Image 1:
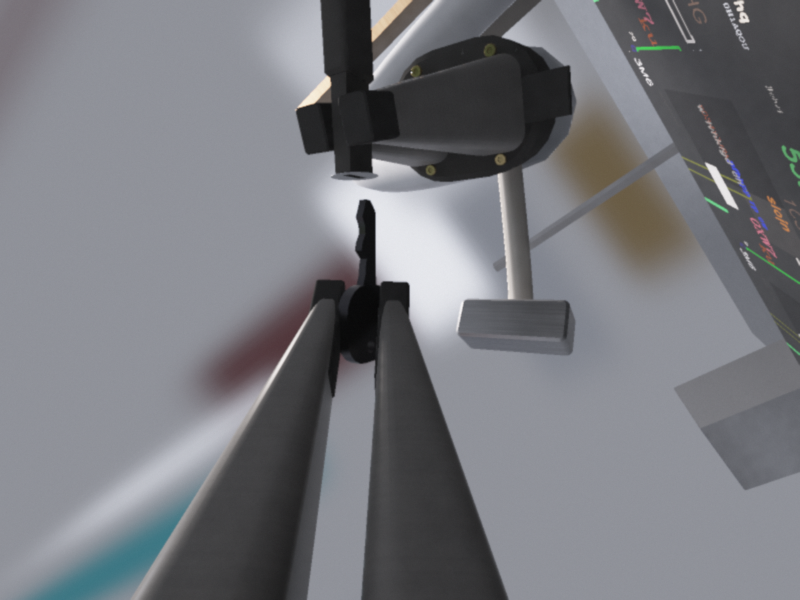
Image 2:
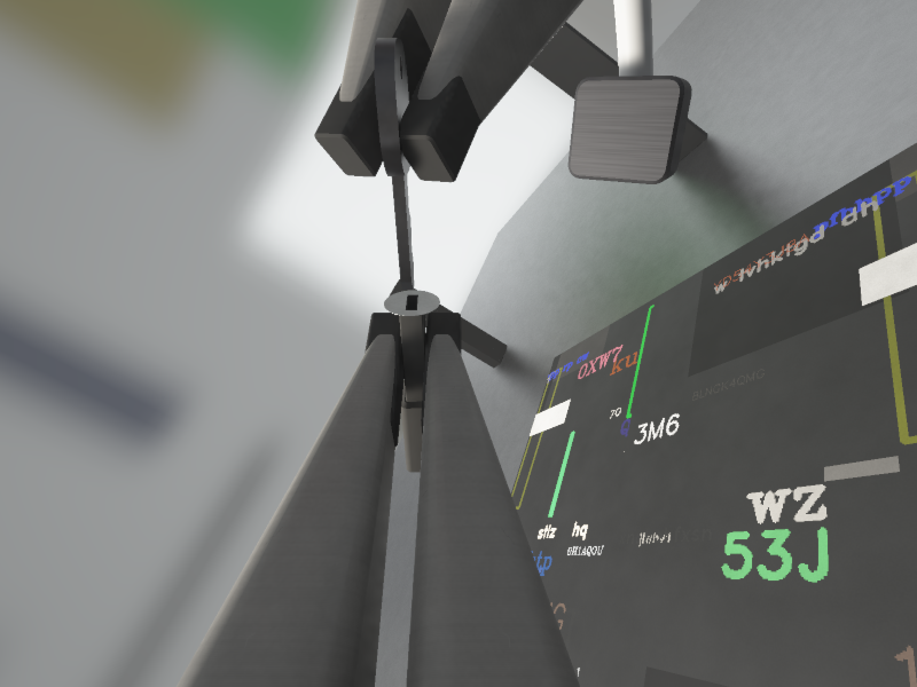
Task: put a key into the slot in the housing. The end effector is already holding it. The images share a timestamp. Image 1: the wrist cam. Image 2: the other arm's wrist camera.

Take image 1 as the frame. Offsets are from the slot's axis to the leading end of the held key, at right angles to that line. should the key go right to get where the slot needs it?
no
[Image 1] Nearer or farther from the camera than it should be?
farther
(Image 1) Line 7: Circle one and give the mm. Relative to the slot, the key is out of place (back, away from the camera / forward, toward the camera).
Back, away from the camera, 4 mm
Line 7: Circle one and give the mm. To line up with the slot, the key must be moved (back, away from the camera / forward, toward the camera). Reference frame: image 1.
Forward, toward the camera, 4 mm
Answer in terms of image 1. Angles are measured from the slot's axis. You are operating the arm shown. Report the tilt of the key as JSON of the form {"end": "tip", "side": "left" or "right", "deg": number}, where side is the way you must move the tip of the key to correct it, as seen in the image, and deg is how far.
{"end": "tip", "side": "left", "deg": 2}
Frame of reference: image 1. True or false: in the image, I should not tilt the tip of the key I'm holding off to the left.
False
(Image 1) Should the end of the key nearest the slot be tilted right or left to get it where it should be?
left
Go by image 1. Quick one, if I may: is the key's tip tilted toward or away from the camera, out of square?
Away
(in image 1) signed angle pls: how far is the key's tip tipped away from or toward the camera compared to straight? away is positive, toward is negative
+2°
